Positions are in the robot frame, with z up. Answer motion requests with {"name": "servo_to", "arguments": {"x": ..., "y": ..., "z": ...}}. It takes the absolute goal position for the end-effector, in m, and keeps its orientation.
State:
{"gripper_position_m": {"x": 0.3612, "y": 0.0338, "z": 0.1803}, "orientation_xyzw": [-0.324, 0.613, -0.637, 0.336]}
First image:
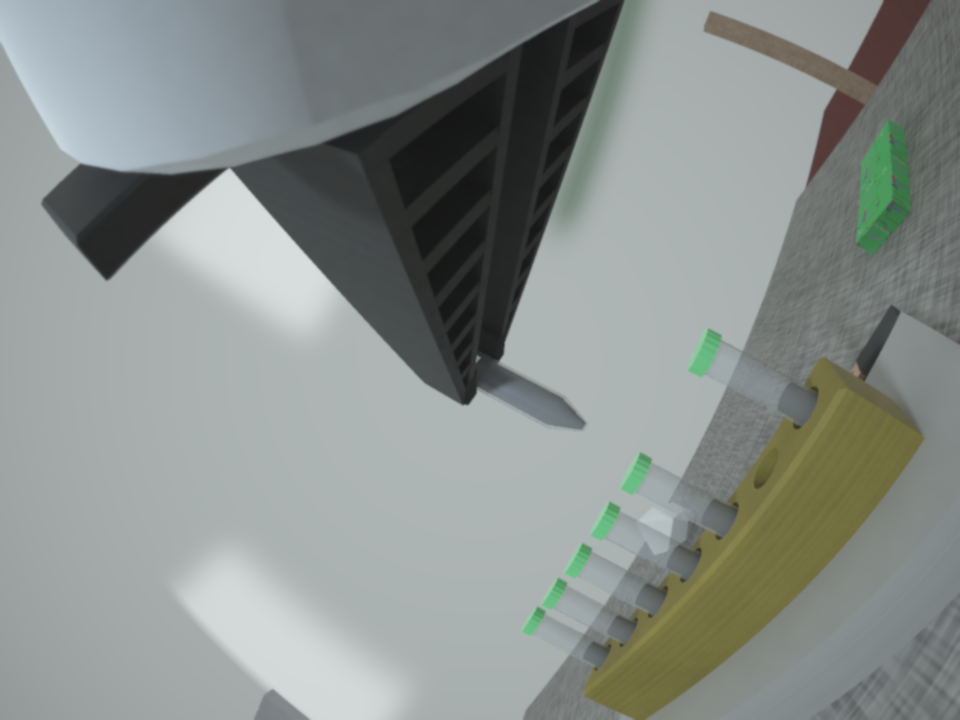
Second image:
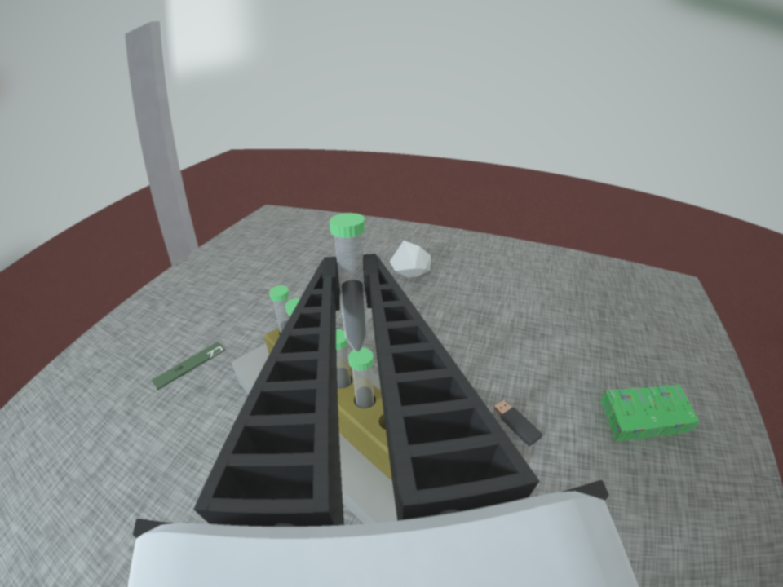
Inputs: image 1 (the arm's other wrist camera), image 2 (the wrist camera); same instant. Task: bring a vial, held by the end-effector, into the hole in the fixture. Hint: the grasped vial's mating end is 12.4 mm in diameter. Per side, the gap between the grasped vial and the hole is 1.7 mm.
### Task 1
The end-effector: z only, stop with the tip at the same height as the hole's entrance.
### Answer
{"name": "servo_to", "arguments": {"x": 0.3612, "y": 0.0338, "z": 0.1155}}
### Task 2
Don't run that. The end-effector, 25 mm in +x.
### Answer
{"name": "servo_to", "arguments": {"x": 0.3862, "y": 0.0338, "z": 0.1803}}
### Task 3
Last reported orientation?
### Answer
[-0.324, 0.613, -0.637, 0.336]
